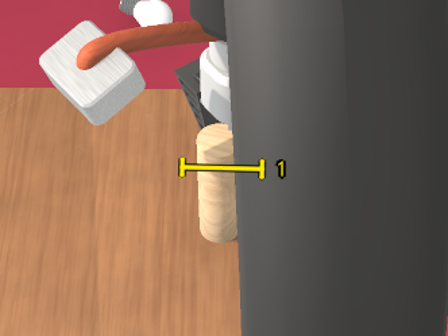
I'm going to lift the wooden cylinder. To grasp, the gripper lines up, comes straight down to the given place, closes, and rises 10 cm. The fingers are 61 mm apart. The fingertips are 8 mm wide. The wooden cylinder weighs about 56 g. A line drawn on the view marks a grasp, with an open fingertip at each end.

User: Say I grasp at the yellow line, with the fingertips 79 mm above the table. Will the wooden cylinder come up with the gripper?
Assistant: Yes
